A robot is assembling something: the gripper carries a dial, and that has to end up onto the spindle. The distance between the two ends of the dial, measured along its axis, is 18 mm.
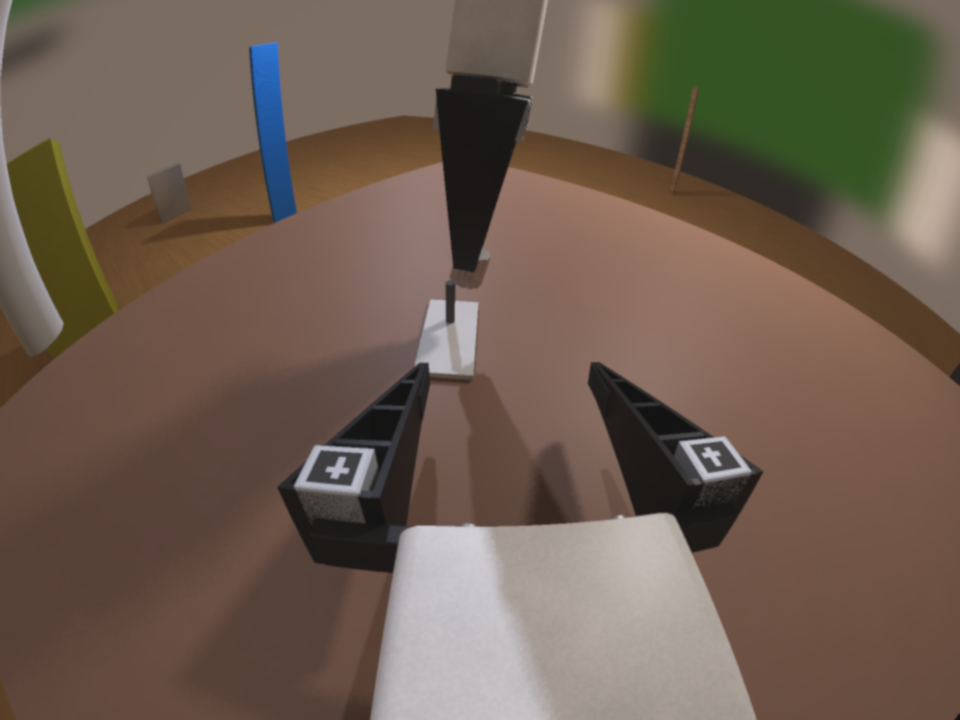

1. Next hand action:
Swing the dial's upper end 13° to the left, pivoting on its lower end. Shift the dial 8 mm to the left and 1 mm away from the viewer. Then push it straight on.
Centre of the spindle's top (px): [450, 282]
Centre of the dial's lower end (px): [465, 280]
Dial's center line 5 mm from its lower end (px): [467, 272]
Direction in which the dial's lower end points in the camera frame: [-0.27, 0.73, 0.62]
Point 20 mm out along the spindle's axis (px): [451, 251]
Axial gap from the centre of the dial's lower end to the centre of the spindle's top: 2 mm
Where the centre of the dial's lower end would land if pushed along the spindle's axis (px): [465, 283]
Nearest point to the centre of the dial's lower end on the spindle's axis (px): [450, 279]
